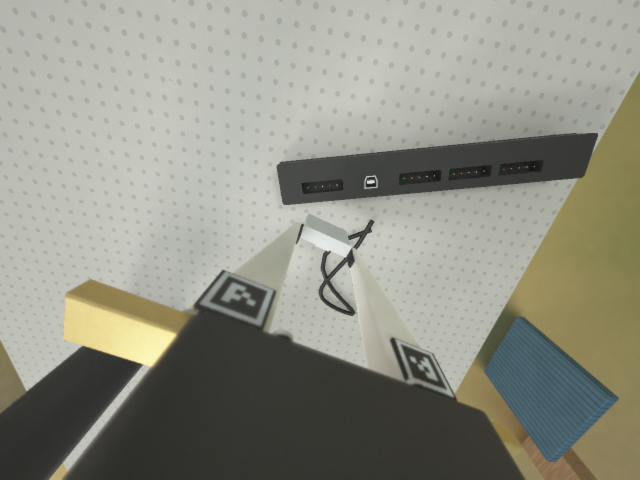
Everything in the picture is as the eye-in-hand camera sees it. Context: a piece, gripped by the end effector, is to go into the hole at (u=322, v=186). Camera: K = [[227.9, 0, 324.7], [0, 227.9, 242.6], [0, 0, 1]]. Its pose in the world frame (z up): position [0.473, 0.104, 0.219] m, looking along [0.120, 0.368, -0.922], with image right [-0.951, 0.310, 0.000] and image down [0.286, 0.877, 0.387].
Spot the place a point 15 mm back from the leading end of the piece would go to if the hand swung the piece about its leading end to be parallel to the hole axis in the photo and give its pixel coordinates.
(325, 233)
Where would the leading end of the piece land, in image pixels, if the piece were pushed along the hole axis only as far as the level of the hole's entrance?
(325, 217)
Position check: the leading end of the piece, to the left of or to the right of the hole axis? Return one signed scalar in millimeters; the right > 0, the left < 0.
2.4
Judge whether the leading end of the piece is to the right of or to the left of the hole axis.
right
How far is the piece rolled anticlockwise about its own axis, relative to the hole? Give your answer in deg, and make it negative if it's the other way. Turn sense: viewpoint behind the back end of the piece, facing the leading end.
-32
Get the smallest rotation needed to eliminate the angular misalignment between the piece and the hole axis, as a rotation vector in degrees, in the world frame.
[2, 0, 0]
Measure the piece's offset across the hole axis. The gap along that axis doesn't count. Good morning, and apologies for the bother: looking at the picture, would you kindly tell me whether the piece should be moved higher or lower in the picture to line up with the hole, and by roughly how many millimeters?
Higher, by 26.4 mm
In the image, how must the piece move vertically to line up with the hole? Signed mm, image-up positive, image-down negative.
+26.4 mm
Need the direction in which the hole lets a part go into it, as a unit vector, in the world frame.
[0.00, 0.00, -1.00]
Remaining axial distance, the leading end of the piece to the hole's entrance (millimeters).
Hard to tell when looking along the axis: roughly 12 to 32 mm. A side view would settle it.
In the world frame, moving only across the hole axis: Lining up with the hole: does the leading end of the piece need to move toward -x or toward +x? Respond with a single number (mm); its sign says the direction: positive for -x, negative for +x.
5.9
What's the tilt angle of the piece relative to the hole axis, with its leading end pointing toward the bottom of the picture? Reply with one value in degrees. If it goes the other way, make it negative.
-2
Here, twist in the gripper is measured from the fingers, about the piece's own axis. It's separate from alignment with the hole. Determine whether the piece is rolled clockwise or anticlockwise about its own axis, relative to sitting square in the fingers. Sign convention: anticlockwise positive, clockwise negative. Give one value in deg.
0
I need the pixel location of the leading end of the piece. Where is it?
(325, 226)
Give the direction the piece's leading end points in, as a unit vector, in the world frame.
[0.00, -0.04, -1.00]
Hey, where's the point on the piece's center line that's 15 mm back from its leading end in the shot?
(325, 234)
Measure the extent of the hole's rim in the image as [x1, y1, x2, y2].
[301, 179, 343, 194]
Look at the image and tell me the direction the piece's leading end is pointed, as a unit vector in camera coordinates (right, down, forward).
[-0.01, -0.42, 0.91]
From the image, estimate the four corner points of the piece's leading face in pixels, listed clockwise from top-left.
(308, 212), (346, 231), (341, 240), (303, 222)
